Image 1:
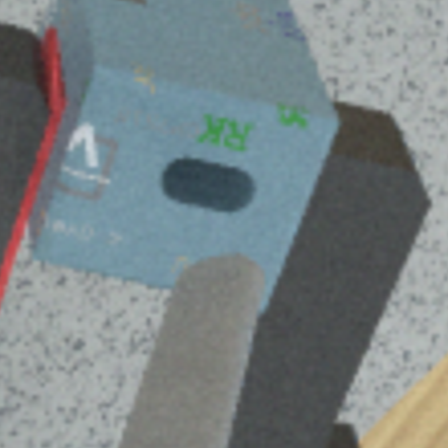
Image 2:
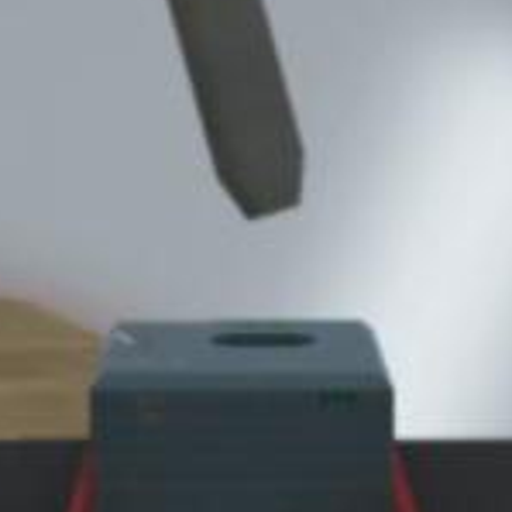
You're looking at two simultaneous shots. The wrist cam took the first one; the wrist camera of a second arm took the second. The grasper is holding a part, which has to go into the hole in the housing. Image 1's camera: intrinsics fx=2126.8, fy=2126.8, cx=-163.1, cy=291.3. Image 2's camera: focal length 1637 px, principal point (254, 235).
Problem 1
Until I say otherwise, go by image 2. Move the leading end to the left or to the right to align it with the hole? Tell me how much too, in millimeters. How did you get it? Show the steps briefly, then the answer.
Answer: Leading end at (274, 212), hole at (262, 340)
Gap along the axis ≈ 11.4 mm
Pushed straight in, it lands at (273, 346)
Its miss has a component of 11.1 px to the right
Scale that way ≈ 11.78 px/mm
Offset = 11.1 / 11.78 = 0.9 mm
Answer: 0.9 mm left
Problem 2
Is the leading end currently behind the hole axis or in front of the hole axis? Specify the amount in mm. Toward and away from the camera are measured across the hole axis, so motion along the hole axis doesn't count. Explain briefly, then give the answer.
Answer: Image 2: leading end at (274, 212), hole at (262, 340)
Image 1: leading end at (224, 266), hole at (207, 185)
Let g be the gap along the axis, d the offset away from image 2's camera, and s the offset to the right in image 2
s ≈ 0.9 mm
In image 2 it looks 10.5 mm out along the axis: 0.97 g + 0.23 d = 10.5
In image 1 it looks 7.6 mm out along the axis: 0.47 g - 0.74 d + 0.48 s = 7.6
Solving: g = 11.4 mm, d = -2.4 mm
Answer: 2.4 mm in front
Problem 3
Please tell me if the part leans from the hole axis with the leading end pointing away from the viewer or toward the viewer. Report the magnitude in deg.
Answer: 4° toward
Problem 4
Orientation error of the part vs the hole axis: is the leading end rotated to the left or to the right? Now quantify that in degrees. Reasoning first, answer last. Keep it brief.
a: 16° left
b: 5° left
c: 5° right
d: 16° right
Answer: Leading end at (274, 212)
10 mm back along its center line: (241, 96)
If it were straight, that would be at (274, 92)
The difference has a component of 32.4 px to the left
At about 12.15 px/mm, that's 32.4 / 12.15 = 2.7 mm
Its rear end leans asin(2.7 / 10) = 16° that way, so its leading end points to the right
Answer: d
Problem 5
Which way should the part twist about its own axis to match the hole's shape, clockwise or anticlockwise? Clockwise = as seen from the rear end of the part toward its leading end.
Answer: Clockwise
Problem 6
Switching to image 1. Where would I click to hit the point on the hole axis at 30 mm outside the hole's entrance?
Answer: (253, 349)
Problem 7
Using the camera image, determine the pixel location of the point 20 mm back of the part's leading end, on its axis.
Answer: (200, 350)
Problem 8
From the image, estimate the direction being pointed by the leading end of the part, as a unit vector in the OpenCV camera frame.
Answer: [0.26, -0.36, 0.89]
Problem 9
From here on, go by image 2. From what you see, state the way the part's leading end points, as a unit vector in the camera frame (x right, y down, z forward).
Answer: [0.27, 0.96, 0.08]
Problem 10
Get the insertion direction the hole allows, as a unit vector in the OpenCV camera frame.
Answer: [0.00, 0.99, 0.16]
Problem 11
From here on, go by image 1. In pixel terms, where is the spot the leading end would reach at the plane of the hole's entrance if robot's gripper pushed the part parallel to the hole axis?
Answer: (209, 208)
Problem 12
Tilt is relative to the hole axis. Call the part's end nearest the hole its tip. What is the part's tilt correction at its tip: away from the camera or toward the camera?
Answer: The tip needs 12° toward the camera.
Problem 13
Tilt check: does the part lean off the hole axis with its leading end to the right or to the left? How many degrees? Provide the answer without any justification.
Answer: 11° right
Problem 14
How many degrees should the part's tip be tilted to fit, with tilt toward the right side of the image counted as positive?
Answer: -11°
